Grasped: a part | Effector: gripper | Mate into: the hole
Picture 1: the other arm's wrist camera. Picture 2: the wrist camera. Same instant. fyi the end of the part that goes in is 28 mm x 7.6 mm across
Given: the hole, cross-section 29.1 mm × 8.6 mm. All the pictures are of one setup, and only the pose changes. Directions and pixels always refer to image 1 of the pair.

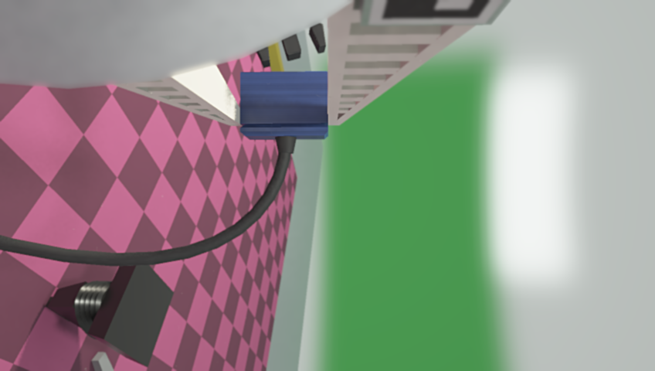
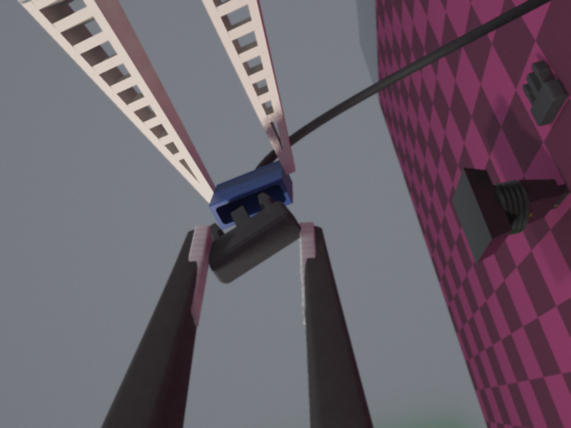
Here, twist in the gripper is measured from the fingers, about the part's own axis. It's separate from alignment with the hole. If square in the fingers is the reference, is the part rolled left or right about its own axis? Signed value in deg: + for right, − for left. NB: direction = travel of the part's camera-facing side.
28
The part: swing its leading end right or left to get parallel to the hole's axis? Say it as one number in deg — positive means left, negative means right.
16
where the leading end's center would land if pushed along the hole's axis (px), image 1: x=294, y=76

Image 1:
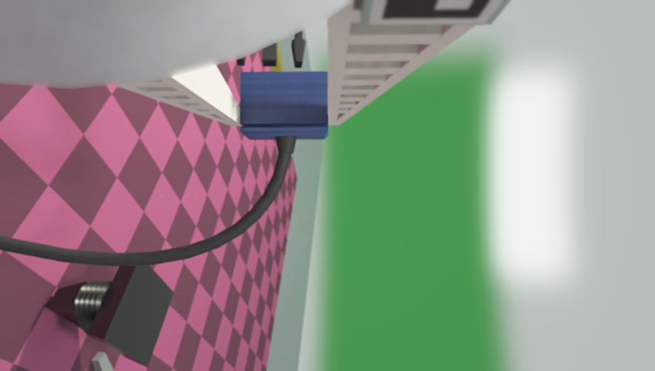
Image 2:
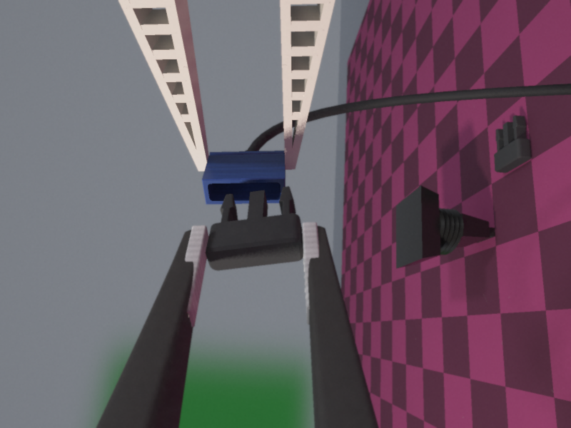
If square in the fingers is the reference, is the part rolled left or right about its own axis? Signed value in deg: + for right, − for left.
7
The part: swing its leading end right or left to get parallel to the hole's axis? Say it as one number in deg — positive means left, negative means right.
0
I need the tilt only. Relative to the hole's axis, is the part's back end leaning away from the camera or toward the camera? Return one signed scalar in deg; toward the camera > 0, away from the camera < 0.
0
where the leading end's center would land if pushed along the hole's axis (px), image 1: x=269, y=76

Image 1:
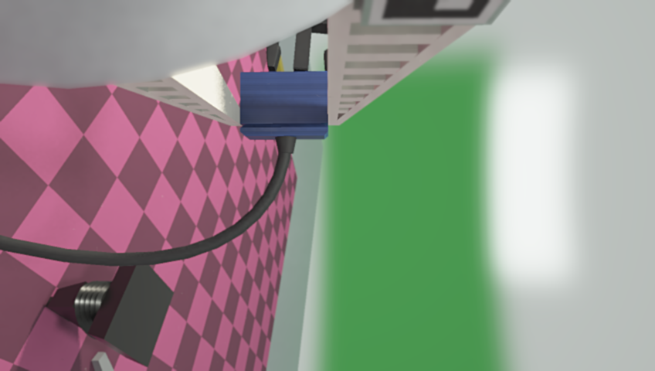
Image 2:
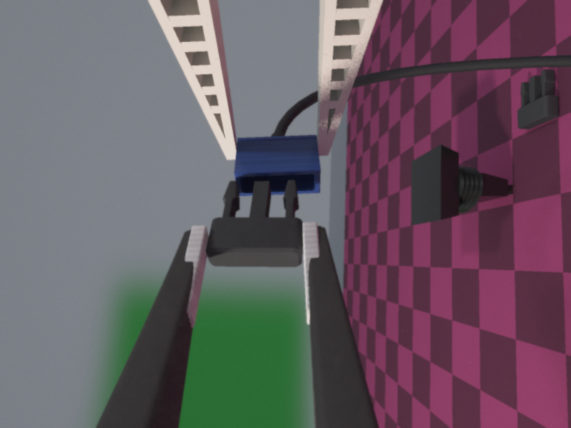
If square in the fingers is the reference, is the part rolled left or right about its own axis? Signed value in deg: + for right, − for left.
3
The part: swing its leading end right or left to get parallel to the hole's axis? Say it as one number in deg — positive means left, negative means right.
-5
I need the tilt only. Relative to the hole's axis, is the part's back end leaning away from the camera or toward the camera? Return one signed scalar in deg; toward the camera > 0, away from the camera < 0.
-3
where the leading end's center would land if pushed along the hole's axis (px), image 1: x=300, y=76
